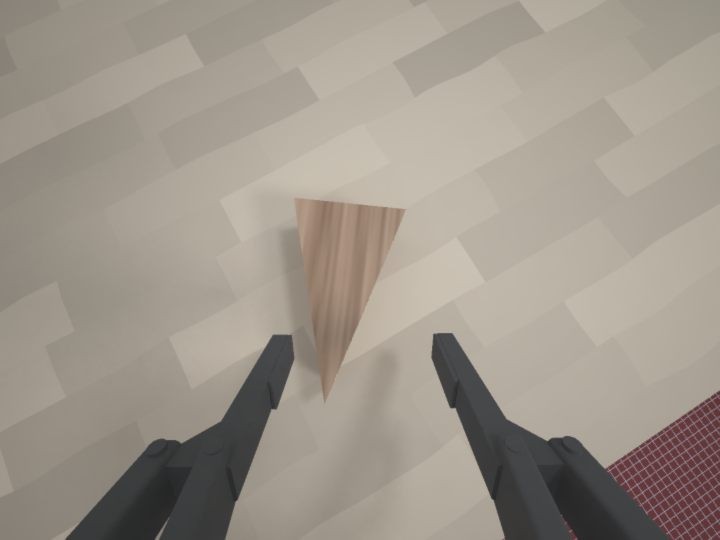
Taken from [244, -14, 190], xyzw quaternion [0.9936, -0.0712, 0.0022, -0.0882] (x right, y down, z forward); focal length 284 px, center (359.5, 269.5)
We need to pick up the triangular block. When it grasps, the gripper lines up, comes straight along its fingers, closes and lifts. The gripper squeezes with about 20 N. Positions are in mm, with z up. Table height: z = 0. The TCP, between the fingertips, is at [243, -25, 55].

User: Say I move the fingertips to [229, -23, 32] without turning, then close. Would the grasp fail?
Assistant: No.

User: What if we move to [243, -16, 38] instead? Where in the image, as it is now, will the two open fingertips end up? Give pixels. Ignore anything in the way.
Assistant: [299, 325] and [420, 324]

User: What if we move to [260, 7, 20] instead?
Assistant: [331, 282] and [436, 281]

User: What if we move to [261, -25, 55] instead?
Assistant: [332, 340] and [470, 339]

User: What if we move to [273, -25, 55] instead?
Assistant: [358, 337] and [496, 335]

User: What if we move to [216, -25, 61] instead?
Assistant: [230, 356] and [375, 355]

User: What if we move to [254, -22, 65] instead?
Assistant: [314, 337] and [463, 336]

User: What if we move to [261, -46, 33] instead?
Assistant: [342, 378] and [463, 377]

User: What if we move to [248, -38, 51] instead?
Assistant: [310, 372] and [447, 370]
